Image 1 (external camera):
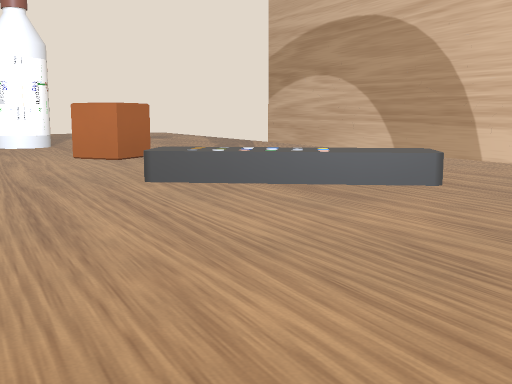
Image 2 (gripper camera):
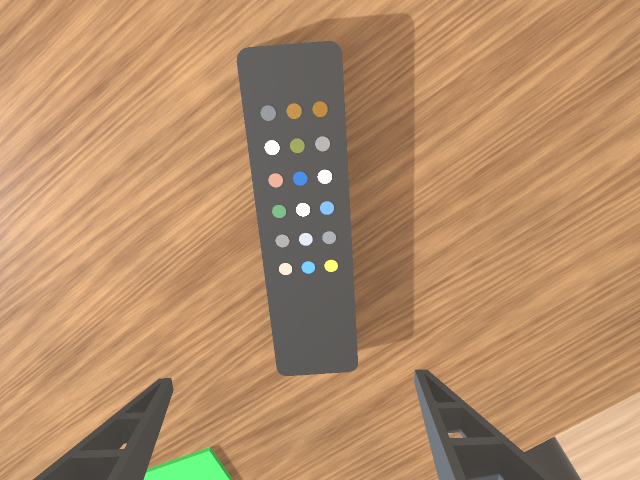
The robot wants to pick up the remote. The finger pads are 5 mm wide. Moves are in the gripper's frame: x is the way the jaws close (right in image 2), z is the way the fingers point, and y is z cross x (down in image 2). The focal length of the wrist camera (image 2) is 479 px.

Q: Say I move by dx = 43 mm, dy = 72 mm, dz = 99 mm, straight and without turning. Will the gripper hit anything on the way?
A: No

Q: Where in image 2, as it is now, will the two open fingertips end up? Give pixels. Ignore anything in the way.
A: (319, 369) and (451, 364)

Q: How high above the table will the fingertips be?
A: 29 mm
